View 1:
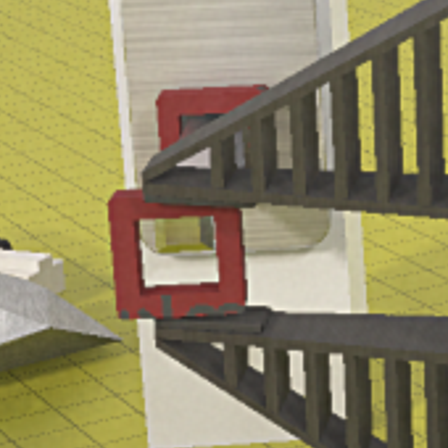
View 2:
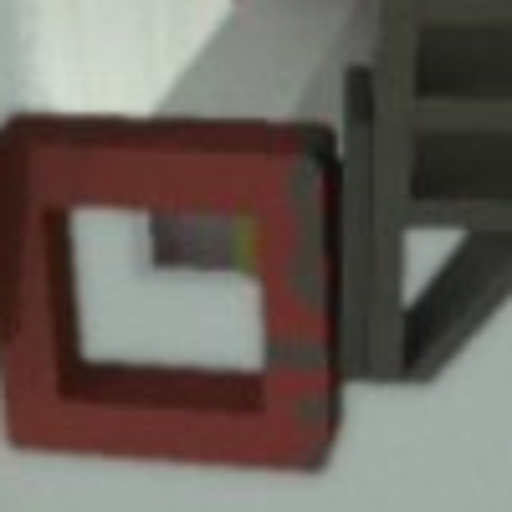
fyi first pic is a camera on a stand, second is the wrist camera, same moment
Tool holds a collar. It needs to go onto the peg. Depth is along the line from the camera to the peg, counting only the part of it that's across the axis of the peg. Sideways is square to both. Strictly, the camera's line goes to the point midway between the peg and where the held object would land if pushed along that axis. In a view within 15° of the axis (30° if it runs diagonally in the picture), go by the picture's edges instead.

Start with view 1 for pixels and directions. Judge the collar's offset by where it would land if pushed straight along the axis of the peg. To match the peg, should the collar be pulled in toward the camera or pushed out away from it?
Pulled in
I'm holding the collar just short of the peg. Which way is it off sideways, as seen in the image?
Right.
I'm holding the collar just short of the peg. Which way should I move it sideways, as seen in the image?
Left.
